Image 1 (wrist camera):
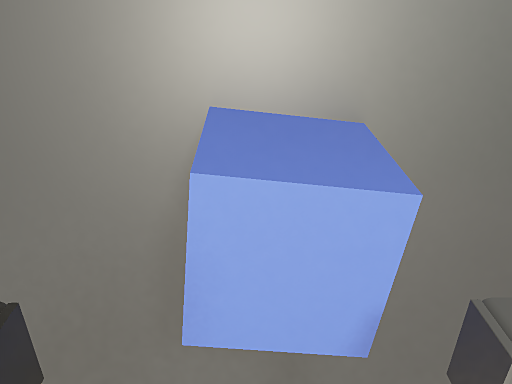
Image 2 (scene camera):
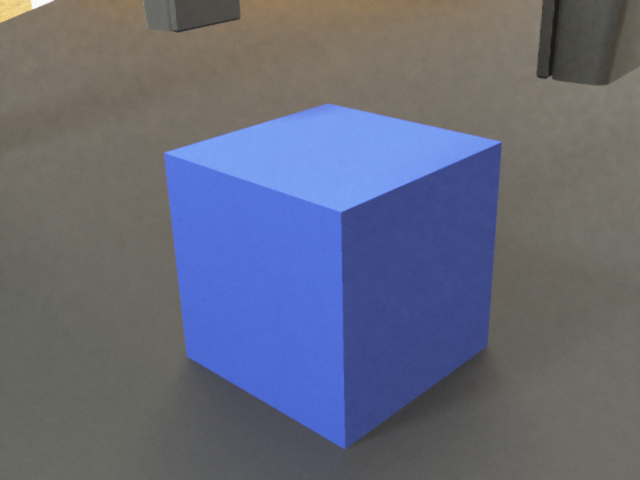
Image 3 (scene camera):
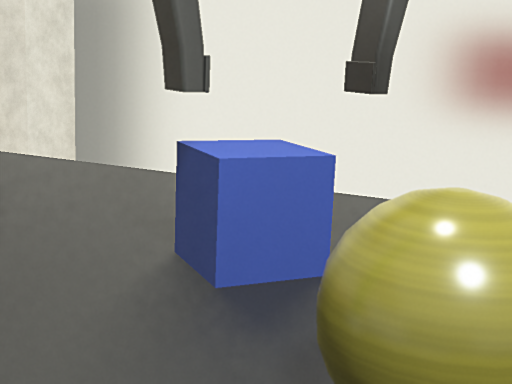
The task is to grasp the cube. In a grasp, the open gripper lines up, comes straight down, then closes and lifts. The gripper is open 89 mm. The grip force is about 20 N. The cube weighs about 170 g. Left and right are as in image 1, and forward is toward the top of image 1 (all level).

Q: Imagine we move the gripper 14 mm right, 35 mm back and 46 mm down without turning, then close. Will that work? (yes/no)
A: yes

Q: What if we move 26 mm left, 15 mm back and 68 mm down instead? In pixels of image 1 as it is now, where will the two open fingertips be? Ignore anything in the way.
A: [57, 227] and [297, 226]

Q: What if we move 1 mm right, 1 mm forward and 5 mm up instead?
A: [26, 356] and [474, 351]

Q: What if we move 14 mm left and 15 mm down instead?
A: [2, 292] and [371, 290]

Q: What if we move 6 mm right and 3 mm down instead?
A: [65, 331] and [476, 327]
